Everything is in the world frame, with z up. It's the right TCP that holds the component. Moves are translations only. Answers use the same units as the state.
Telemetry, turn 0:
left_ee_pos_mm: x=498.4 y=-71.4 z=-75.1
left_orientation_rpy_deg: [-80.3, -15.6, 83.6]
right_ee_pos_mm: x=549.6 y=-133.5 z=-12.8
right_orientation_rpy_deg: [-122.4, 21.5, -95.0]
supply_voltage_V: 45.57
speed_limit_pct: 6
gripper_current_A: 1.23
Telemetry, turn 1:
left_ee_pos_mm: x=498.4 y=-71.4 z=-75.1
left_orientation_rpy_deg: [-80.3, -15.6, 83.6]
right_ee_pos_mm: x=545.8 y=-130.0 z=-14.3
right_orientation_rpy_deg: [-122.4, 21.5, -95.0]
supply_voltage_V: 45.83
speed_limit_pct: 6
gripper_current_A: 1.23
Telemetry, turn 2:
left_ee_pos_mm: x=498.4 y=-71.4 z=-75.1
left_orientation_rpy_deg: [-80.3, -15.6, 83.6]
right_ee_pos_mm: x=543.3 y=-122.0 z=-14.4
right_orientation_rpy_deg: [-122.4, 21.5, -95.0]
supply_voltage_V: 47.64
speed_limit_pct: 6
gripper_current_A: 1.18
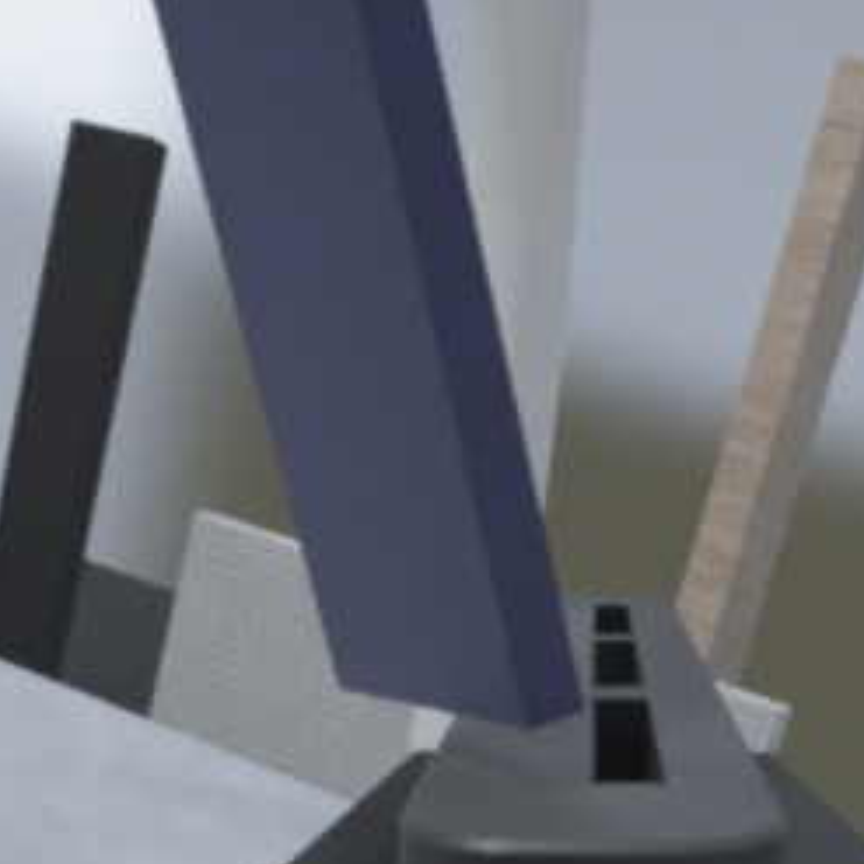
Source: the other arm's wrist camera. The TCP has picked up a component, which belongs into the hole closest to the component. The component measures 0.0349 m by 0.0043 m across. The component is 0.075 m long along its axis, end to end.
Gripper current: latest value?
1.18 A
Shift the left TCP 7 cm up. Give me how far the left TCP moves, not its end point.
x=0.0 y=0.0 z=70.0
